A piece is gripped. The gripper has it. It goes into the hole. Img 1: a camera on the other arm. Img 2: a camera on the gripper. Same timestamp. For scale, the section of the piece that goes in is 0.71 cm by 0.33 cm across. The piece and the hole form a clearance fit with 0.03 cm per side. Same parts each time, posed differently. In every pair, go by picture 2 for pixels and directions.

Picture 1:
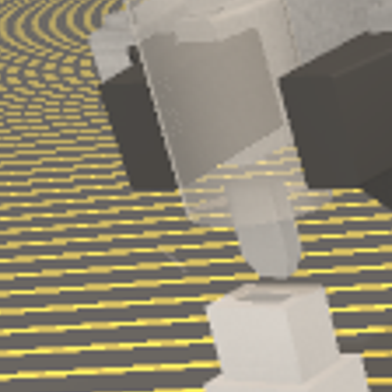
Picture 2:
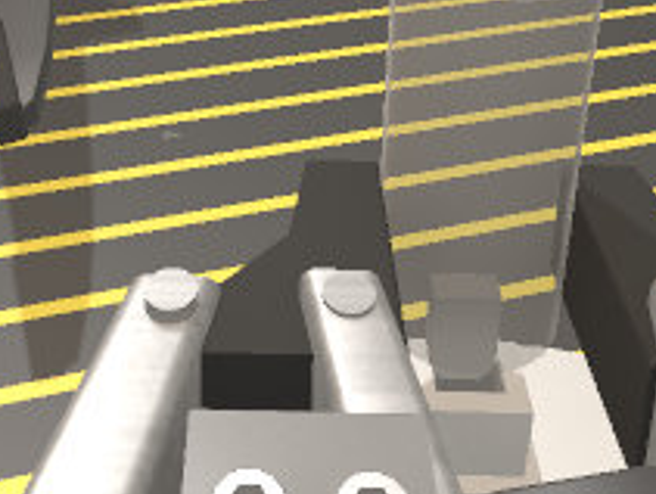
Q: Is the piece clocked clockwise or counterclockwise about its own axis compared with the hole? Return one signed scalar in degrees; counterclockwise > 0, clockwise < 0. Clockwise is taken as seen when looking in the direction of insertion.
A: 1

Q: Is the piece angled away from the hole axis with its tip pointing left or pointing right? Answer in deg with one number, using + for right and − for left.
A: 1

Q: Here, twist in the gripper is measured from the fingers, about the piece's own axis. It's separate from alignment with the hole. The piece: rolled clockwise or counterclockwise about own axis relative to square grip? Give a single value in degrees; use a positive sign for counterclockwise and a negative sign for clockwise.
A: 0

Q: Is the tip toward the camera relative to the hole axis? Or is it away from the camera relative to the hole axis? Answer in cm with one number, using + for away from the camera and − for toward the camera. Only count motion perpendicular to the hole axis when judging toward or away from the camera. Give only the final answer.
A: -0.20

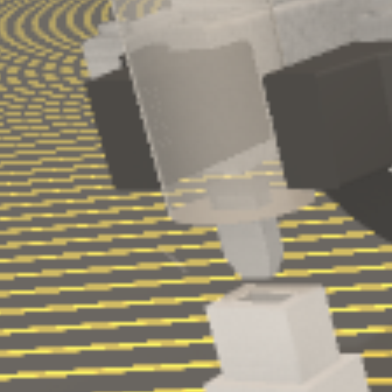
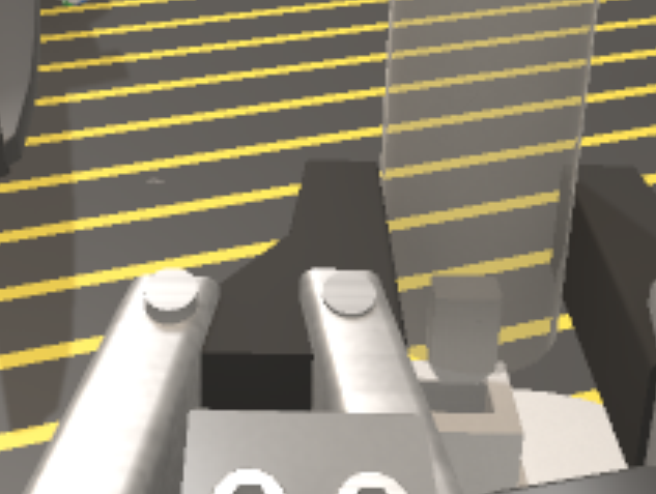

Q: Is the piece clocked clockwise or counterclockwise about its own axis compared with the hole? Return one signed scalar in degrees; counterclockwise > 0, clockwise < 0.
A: 0

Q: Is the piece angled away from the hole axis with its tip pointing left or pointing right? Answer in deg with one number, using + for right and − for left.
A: 0

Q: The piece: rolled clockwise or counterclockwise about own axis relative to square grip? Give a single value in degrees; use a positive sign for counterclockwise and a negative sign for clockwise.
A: 0

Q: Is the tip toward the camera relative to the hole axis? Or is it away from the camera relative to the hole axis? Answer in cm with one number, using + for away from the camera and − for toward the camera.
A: 0.00

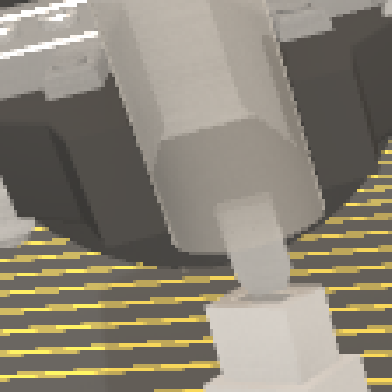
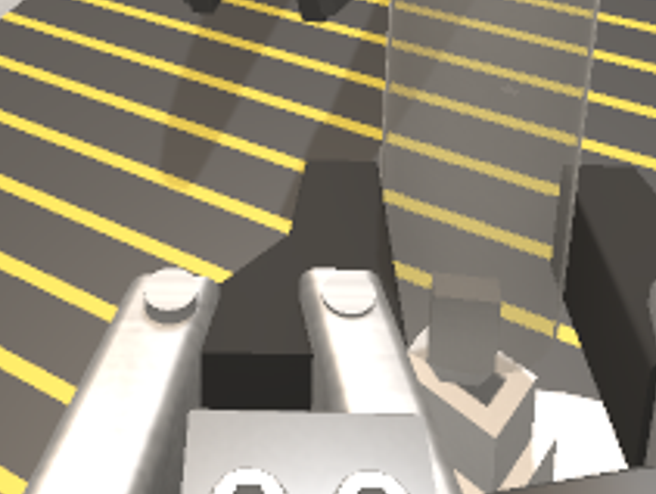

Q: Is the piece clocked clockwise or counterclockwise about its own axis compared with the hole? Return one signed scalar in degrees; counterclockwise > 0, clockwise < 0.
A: 36

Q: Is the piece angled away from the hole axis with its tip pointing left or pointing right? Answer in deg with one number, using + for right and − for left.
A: -3

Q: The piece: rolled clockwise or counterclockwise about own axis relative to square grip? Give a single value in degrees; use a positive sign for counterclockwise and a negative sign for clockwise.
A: -7

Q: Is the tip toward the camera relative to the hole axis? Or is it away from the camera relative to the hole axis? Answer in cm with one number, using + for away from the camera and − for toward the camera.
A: -0.12

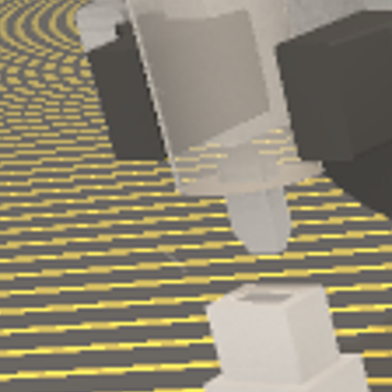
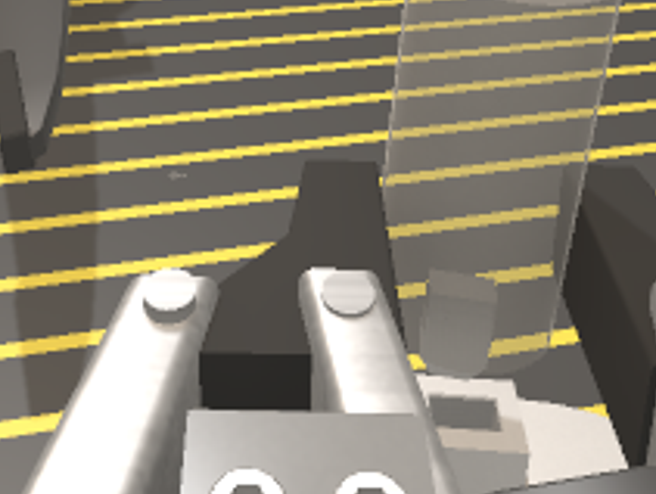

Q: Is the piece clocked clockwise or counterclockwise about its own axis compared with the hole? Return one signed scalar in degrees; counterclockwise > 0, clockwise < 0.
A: -4

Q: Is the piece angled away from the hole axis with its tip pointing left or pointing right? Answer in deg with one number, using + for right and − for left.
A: -2

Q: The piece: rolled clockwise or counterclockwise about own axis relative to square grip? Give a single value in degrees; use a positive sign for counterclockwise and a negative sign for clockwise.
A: -7

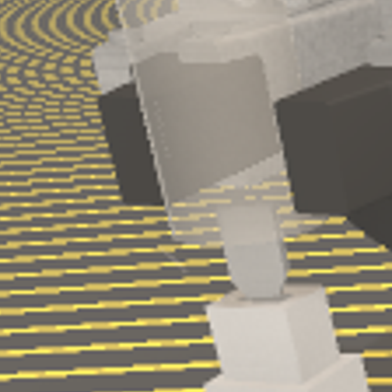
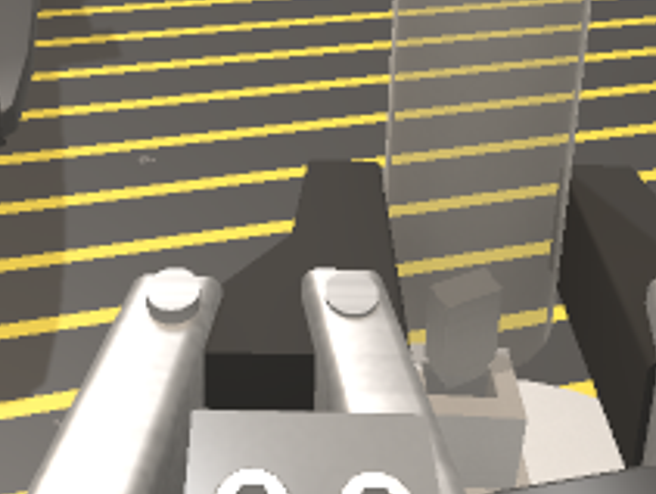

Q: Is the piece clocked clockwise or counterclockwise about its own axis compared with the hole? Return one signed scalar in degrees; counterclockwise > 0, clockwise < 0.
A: 24

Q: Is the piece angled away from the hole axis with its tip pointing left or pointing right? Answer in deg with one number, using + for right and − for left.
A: 3

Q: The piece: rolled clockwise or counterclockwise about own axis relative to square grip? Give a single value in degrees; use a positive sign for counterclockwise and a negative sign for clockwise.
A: 24

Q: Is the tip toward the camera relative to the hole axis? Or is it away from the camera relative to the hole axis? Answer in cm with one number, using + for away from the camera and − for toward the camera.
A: 0.00
